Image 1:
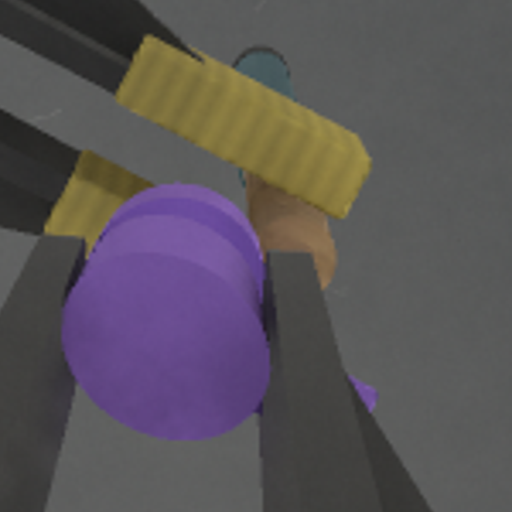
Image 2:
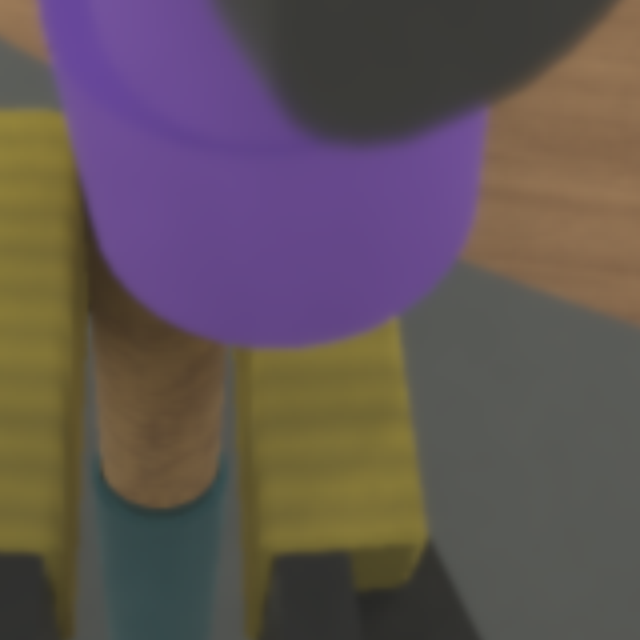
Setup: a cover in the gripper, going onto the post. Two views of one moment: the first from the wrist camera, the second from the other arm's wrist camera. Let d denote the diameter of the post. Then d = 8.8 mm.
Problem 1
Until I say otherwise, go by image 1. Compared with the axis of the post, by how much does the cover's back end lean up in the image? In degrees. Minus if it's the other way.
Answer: 6
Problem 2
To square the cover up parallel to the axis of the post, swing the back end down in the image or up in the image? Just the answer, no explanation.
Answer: Down
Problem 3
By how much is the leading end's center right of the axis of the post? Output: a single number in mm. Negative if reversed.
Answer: -11.7
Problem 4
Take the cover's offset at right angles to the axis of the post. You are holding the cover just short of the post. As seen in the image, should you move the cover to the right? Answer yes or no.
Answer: Yes
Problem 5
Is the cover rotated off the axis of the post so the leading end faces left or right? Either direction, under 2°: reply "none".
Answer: none
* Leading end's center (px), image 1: (178, 268)
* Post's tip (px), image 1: (294, 264)
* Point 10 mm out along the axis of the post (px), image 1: (299, 289)
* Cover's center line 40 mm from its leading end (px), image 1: (167, 337)
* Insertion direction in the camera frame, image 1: [0.01, -0.02, 1.00]
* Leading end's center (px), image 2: (284, 189)
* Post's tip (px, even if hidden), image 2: (159, 53)
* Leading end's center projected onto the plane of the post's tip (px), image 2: (281, 214)
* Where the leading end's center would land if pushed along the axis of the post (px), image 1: (179, 263)
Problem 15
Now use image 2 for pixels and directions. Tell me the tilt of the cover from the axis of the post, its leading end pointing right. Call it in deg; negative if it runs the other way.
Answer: 5
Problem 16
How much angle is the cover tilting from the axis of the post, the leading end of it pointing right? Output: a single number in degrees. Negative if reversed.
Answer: 5
